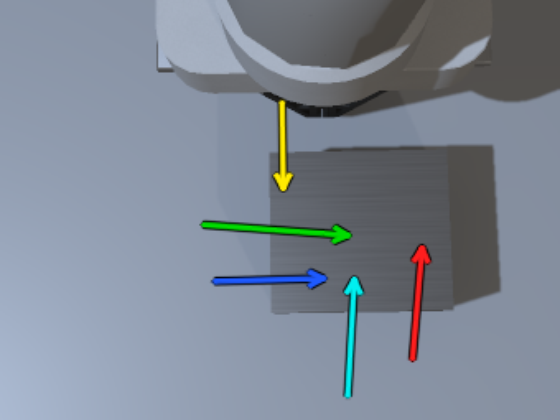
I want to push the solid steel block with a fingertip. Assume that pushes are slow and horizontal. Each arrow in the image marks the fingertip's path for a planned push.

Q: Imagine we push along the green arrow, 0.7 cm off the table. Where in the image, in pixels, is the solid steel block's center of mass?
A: [357, 235]

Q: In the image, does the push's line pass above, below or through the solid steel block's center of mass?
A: Through it

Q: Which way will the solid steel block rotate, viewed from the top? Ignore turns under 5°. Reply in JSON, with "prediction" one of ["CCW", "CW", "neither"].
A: {"prediction": "neither"}
